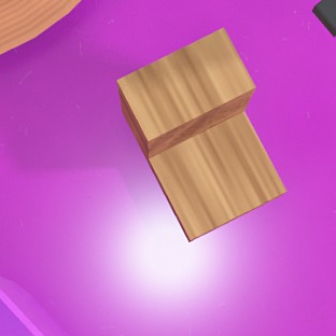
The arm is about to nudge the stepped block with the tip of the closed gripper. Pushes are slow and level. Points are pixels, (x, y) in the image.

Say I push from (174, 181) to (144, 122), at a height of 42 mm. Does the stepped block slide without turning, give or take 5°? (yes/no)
no
